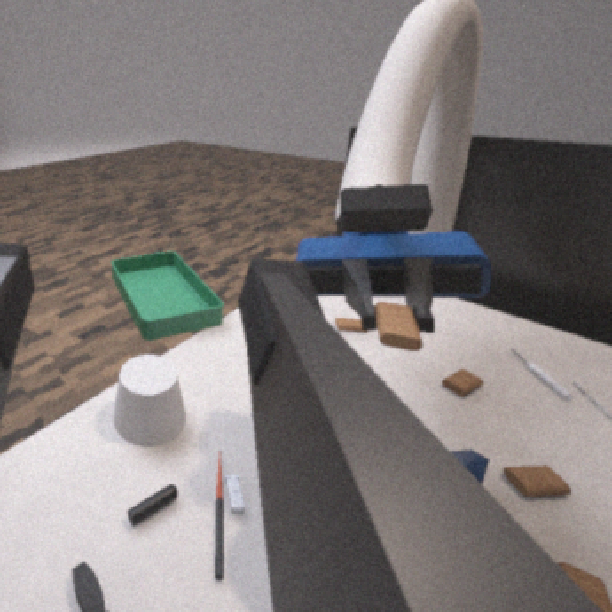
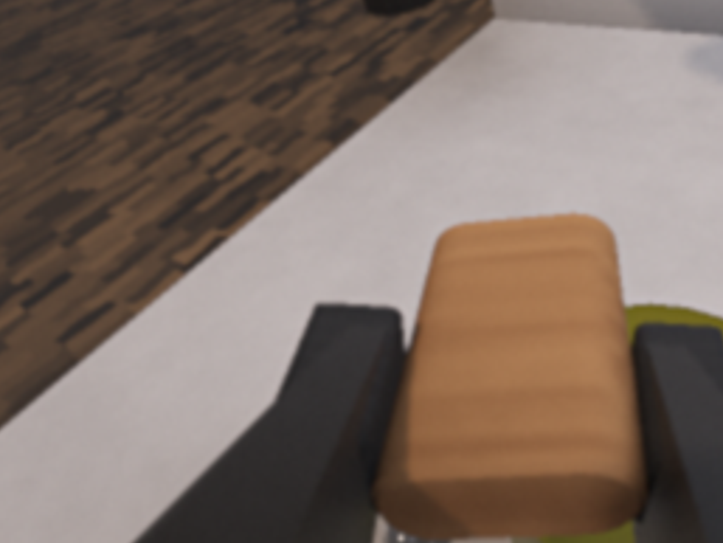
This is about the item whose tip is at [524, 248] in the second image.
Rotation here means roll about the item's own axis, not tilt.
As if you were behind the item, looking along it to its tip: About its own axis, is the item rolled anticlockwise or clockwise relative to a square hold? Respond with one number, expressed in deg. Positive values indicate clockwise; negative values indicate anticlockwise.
-11
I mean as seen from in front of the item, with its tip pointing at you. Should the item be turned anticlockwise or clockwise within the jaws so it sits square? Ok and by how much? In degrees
11° anticlockwise
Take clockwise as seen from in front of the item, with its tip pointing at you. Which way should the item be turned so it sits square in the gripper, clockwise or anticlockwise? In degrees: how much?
11° anticlockwise
